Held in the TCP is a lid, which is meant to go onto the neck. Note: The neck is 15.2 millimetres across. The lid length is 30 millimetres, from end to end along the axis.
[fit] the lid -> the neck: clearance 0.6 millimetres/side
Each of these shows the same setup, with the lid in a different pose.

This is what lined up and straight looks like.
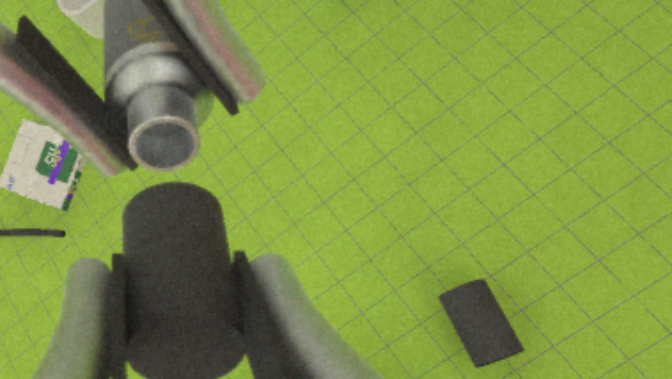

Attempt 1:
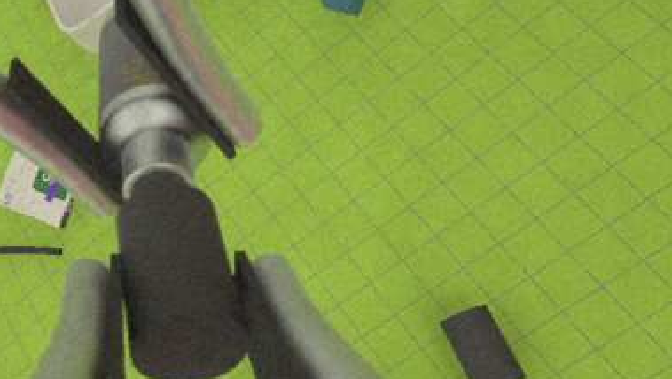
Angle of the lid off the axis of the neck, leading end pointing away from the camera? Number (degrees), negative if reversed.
+1
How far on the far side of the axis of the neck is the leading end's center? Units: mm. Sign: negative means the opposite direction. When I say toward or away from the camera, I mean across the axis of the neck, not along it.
-4.2

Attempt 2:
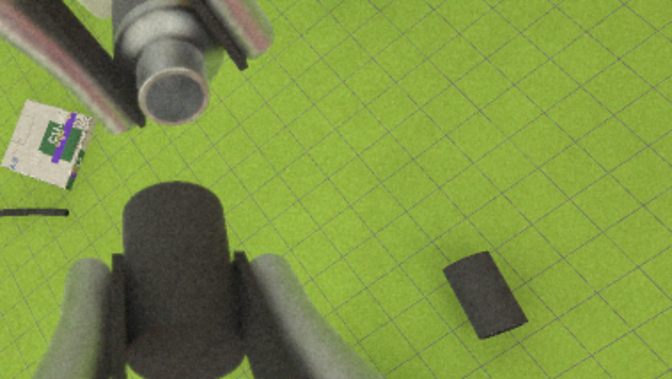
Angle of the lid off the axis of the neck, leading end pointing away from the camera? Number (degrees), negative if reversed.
-3
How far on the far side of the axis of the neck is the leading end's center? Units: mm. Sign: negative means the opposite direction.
+5.8

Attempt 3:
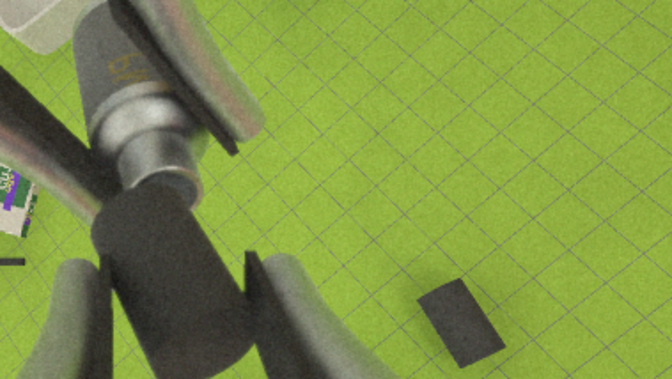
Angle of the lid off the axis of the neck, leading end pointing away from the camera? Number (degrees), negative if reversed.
-3
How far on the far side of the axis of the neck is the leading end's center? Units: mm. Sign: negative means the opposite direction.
+0.1

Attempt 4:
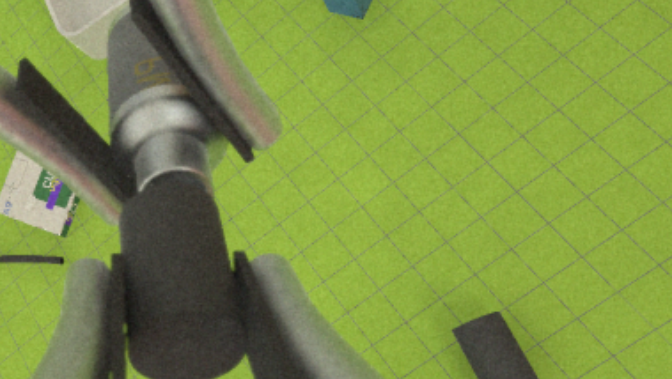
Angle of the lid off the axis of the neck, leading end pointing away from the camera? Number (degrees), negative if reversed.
+1
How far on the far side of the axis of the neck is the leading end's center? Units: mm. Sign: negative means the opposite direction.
-0.8

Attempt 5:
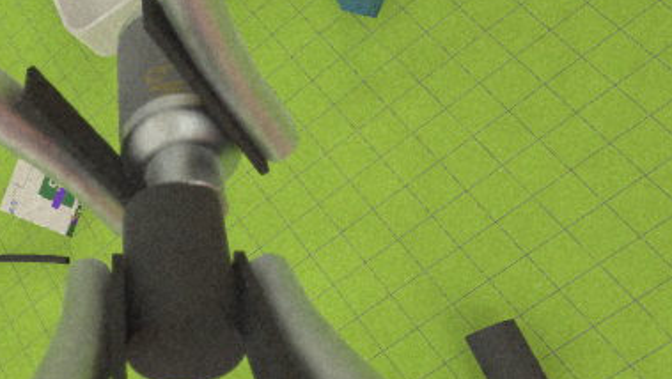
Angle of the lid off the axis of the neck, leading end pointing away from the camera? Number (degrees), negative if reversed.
0

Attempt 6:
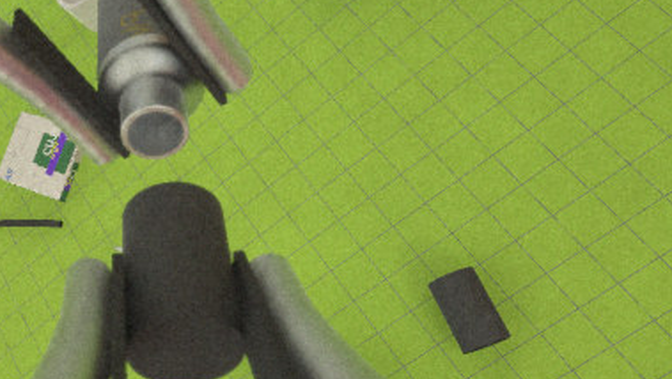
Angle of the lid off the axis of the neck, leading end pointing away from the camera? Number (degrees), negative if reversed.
0
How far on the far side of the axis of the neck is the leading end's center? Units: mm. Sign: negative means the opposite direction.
-1.8
